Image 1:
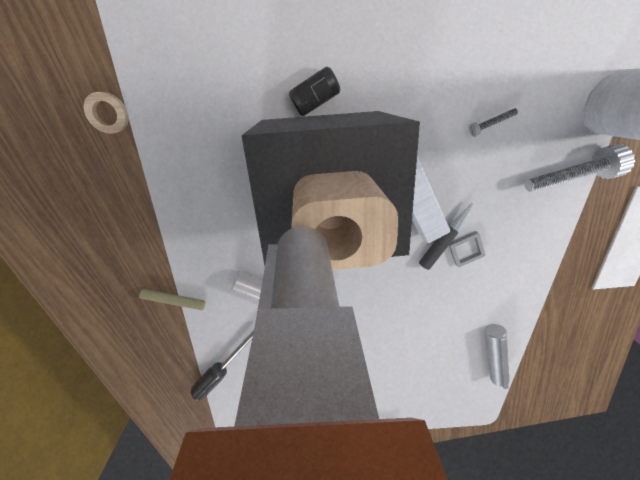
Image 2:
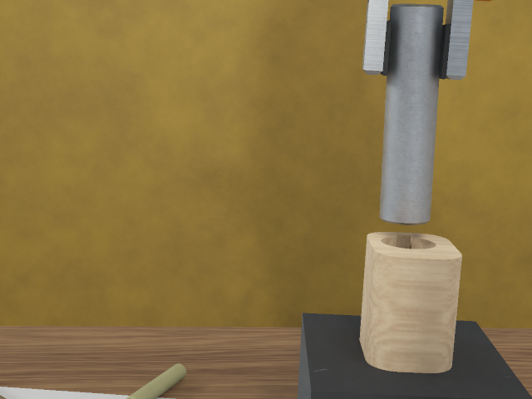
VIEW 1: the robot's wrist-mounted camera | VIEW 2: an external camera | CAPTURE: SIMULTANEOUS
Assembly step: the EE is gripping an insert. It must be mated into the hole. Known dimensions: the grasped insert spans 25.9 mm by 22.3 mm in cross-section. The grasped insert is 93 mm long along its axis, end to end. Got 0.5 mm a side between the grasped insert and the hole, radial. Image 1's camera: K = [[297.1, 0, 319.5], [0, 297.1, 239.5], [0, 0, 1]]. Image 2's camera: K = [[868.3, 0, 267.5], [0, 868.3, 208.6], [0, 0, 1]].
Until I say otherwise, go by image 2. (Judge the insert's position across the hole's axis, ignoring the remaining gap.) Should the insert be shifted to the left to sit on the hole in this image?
No

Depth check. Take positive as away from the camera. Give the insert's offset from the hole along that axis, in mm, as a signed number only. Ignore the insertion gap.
+16.2

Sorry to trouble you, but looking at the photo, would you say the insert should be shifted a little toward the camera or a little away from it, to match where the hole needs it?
toward

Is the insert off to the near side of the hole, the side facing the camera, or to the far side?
far
